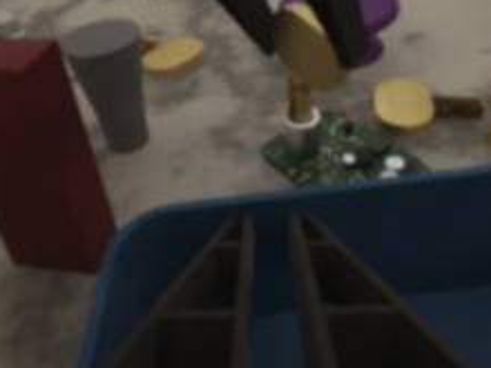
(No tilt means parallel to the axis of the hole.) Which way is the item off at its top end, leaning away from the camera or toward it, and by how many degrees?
Toward the camera, 9°

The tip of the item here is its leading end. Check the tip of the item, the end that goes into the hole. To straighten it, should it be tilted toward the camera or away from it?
Toward the camera

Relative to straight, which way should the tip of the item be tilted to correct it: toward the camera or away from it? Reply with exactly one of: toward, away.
toward

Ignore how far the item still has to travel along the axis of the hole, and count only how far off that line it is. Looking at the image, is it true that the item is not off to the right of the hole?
Yes

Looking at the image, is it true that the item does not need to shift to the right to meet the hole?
No

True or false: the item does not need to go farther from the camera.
False

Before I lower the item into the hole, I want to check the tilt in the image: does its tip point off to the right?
No
